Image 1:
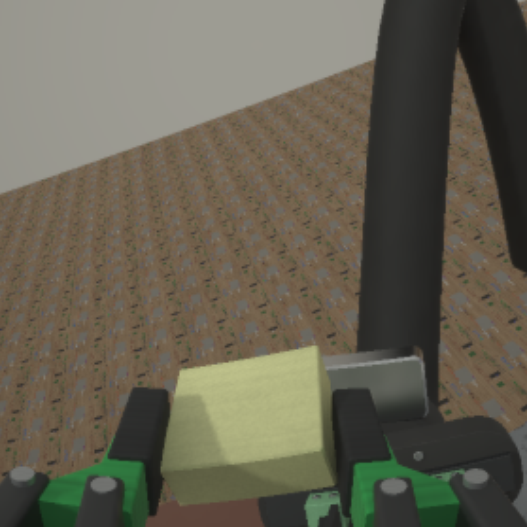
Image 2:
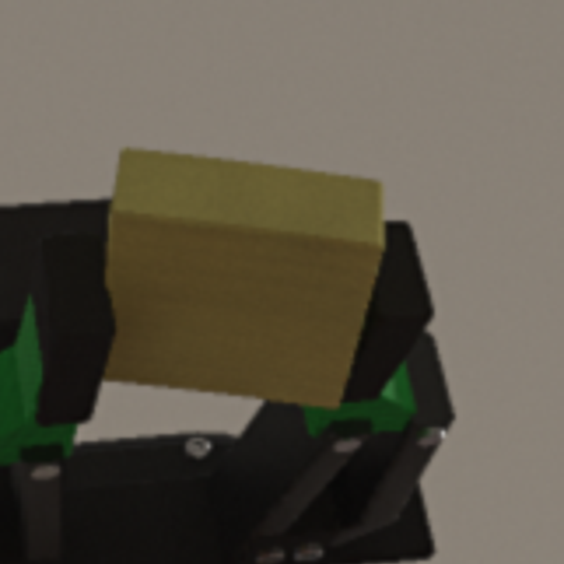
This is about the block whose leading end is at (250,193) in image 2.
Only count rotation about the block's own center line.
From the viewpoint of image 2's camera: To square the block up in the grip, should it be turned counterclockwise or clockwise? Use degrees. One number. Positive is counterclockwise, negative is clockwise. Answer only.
16
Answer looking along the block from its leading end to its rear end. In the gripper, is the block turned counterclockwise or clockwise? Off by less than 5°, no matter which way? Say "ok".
clockwise
